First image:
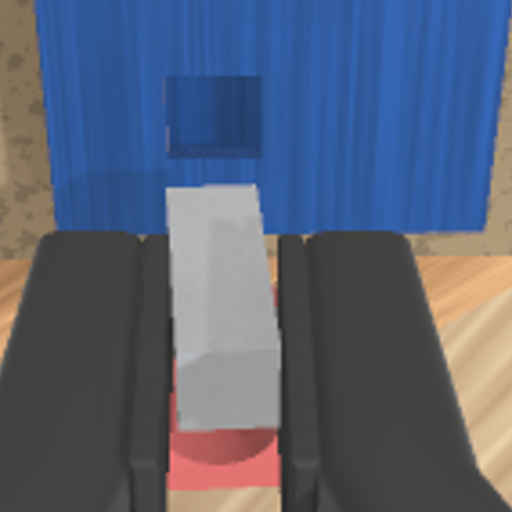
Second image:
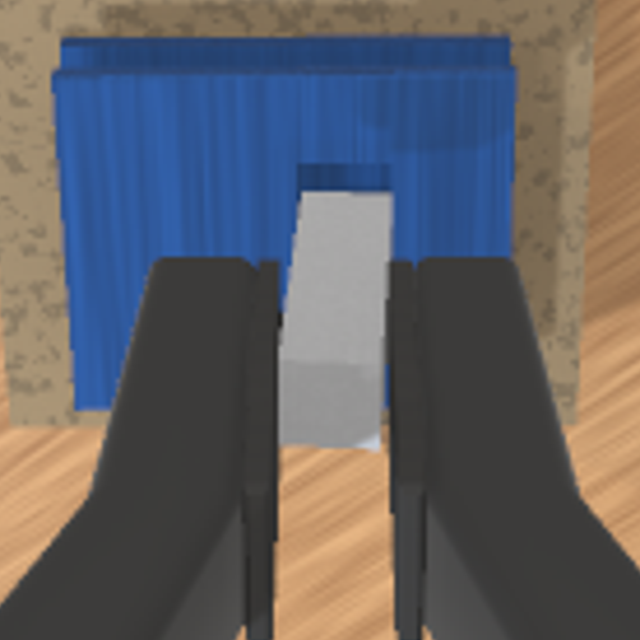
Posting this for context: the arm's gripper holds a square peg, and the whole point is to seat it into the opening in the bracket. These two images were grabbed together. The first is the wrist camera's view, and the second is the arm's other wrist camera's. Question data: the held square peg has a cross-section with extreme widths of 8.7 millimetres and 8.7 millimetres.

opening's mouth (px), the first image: (213, 117)
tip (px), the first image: (211, 223)
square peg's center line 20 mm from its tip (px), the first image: (225, 354)
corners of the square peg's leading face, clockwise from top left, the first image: (166, 187), (256, 184), (254, 256), (168, 260)
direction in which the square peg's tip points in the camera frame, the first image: [-0.07, -0.57, 0.82]
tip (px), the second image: (347, 231)
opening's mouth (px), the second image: (344, 205)
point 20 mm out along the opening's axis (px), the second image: (346, 328)
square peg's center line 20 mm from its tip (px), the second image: (333, 367)
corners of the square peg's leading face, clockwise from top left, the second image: (302, 190), (392, 194), (391, 271), (302, 267)
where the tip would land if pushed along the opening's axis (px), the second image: (346, 163)
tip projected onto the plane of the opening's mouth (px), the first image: (212, 158)
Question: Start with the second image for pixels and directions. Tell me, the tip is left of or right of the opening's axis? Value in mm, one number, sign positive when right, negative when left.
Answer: 0.2
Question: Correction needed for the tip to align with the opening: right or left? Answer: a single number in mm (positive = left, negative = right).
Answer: 0.2
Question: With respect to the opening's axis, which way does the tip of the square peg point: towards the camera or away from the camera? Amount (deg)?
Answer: 0.0°
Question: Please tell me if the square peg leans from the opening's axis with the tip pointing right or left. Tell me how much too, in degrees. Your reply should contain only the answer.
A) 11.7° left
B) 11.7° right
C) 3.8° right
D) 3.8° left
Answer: C
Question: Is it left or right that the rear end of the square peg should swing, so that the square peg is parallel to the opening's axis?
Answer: right
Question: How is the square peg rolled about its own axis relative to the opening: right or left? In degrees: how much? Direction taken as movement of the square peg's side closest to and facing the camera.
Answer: right, 0.5°
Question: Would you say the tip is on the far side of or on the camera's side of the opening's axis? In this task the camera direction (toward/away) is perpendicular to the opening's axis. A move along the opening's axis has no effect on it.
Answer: camera's side
